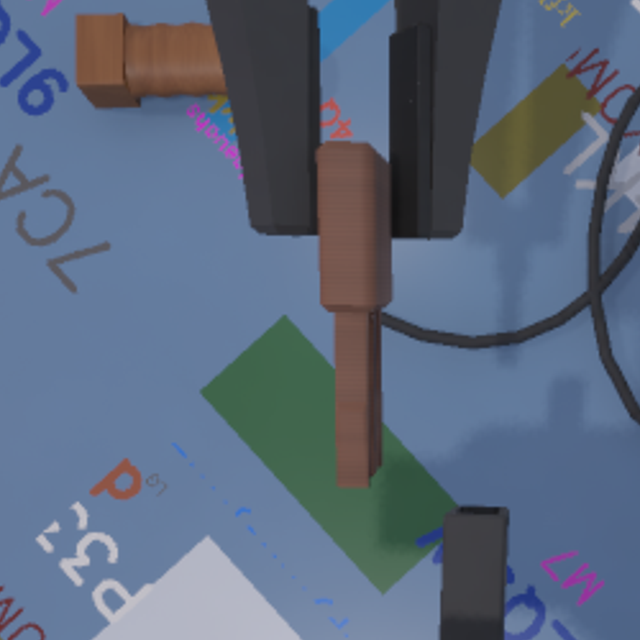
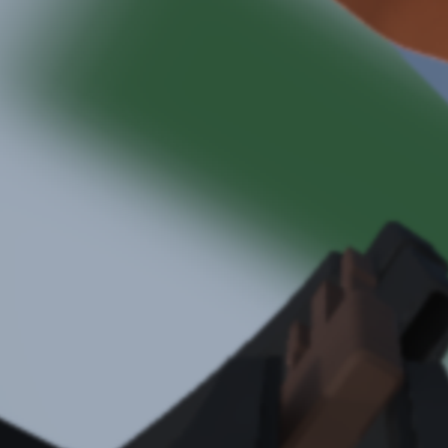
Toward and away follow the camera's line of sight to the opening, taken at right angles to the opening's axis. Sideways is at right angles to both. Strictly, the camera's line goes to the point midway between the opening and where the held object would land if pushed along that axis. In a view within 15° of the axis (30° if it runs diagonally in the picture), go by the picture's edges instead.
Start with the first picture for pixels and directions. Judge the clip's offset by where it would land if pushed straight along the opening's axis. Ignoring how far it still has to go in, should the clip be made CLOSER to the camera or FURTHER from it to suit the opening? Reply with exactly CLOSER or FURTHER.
CLOSER
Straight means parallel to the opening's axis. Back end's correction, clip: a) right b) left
a
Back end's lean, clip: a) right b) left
b
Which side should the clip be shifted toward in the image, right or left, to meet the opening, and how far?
Right, 17.2 mm
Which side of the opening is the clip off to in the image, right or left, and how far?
Left, 17.2 mm
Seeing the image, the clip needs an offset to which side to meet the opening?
The right
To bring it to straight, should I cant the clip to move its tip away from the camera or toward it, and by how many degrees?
Tip toward the camera, 9.9°
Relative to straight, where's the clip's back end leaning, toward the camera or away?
It's leaning toward the camera.
